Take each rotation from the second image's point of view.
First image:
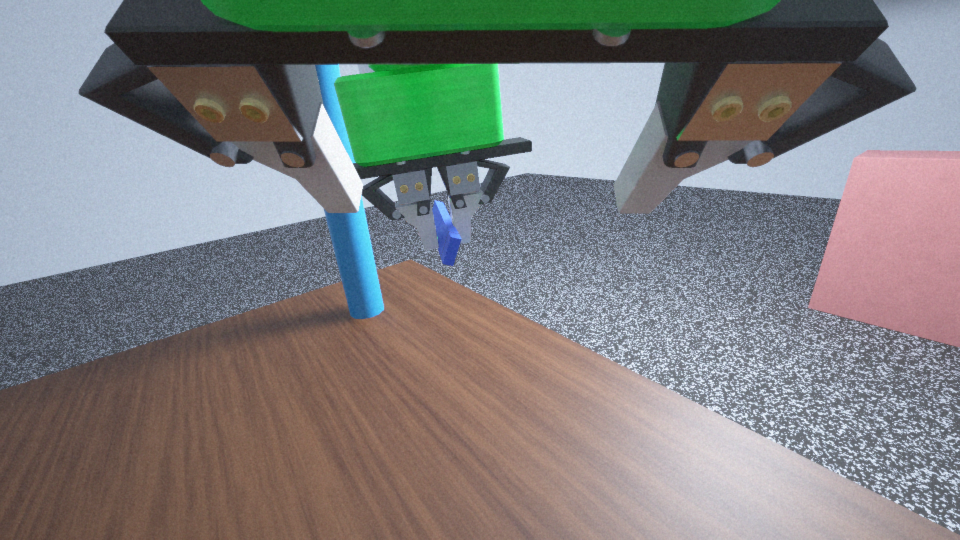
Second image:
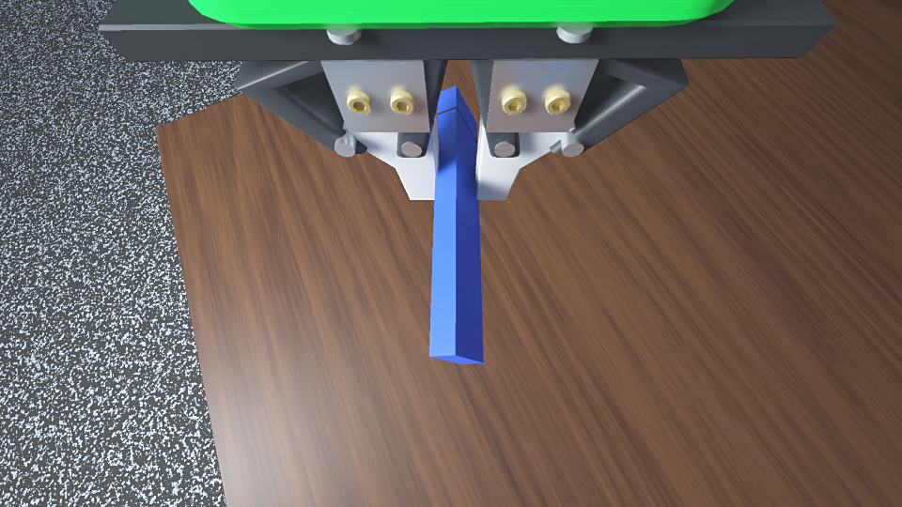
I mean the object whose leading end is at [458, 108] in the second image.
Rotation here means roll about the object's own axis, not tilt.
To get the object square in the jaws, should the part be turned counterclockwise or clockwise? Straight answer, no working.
clockwise
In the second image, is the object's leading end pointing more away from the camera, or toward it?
away
